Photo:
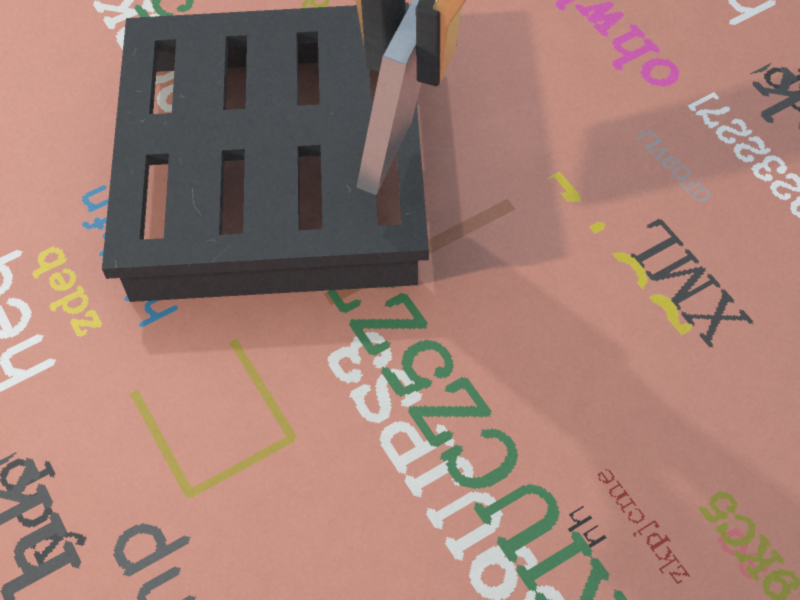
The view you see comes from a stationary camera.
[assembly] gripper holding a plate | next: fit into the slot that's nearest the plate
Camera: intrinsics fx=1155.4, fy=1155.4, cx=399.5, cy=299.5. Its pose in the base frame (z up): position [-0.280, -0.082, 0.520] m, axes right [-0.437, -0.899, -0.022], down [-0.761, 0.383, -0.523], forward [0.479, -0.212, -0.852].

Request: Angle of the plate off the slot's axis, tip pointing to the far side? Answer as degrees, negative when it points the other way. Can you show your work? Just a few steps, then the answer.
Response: Tip at x=384, y=154
50 mm back along its center line: x=409, y=44
If it were straight, that would be at x=378, y=44
The difference has a component of 0.0 px to the near side
At about 2.56 px/mm, that's 0.0 / 2.56 = 0.0 mm
Its back end leans asin(0.0 / 50) = 0° that way
=> 0
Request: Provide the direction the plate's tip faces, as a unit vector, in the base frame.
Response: [0.07, 0.16, -0.98]
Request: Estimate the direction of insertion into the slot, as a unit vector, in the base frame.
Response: [0.00, 0.00, -1.00]
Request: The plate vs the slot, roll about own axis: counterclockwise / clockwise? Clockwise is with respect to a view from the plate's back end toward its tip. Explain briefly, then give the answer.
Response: Across its tip, its midline runs from x=374, y=150 to x=394, y=157
Matched to the slot, that would run from x=374, y=153 to x=395, y=154
So it's rolled about 23° clockwise
=> Clockwise
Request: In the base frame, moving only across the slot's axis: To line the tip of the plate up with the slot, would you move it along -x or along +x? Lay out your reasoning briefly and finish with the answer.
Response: Move right ≈ 0.3 mm, along [-0.39, -0.92, 0.00]
Move to the far side ≈ -2.7 mm, along [0.92, -0.39, 0.00]
x: 0.3 × -0.39 + -2.7 × 0.92 = -2.6 mm
=> -x
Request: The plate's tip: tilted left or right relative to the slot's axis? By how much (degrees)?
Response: Left, 10°
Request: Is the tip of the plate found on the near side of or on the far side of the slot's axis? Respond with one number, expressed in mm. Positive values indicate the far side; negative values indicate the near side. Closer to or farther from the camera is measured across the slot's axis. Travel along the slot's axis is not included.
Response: 2.7
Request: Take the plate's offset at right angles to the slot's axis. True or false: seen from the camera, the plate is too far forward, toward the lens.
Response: False
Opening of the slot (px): x=387, y=182
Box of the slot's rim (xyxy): [373, 140, 401, 225]
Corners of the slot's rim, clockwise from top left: x=373, y=141, x=396, y=140, x=401, y=224, x=377, y=225
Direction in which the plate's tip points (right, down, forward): [-0.15, 0.52, 0.84]
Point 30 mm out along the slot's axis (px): x=384, y=122
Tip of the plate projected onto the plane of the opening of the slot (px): x=385, y=175
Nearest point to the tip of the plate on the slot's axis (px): x=386, y=160
